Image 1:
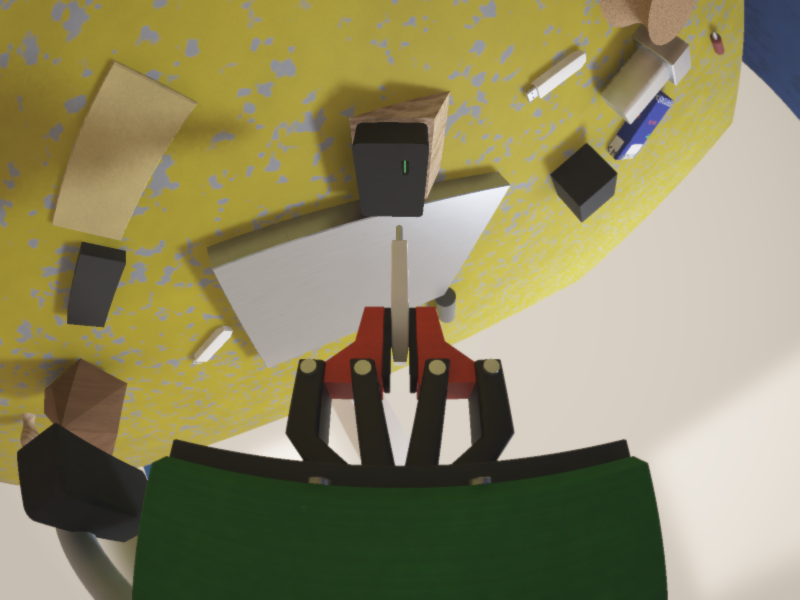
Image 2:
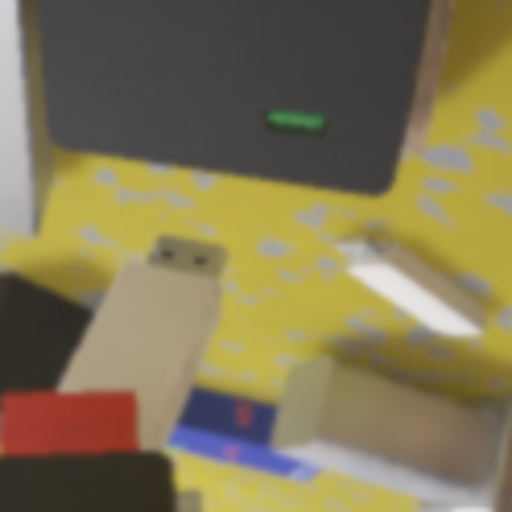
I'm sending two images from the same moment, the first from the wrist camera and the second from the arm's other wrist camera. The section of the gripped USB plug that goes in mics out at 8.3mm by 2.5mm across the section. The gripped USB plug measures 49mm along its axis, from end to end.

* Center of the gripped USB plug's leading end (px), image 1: x=399, y=230
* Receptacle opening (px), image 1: x=404, y=168
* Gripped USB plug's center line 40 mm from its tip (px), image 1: x=400, y=336
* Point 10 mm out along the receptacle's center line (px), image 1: x=404, y=185
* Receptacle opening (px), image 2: x=294, y=124
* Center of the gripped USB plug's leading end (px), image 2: x=193, y=246
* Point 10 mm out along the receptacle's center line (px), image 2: x=277, y=170
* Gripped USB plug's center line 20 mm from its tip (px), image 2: x=132, y=375
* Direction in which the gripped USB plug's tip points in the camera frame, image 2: [0.36, -0.72, 0.60]
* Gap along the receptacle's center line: 28 mm
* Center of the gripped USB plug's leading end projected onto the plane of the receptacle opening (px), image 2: x=250, y=107
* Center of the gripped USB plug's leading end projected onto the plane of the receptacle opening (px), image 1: x=400, y=177
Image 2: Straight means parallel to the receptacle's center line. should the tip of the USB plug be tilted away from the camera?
yes
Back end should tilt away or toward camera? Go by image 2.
toward
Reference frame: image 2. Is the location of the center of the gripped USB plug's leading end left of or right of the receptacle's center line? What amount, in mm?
Left, 6 mm
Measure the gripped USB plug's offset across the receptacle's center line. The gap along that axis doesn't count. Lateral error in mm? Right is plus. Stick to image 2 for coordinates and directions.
-6 mm
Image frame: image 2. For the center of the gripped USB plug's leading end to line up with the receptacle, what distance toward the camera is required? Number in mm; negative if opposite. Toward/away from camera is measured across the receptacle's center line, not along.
0
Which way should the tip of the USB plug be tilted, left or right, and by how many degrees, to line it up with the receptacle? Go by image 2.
Left, 2 degrees
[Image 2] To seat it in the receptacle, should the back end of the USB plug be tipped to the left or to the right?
right
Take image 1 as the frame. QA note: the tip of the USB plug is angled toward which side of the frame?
Left
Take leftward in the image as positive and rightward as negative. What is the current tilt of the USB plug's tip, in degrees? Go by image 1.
2°
